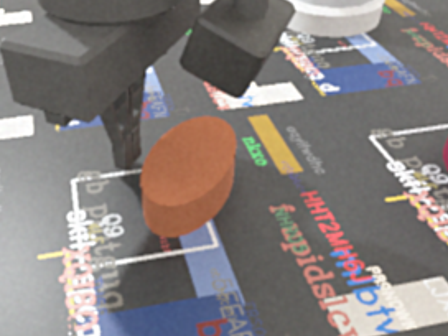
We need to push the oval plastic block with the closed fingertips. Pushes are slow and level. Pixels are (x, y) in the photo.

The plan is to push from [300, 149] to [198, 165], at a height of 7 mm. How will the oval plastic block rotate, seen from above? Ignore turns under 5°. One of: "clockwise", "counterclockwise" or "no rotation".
counterclockwise
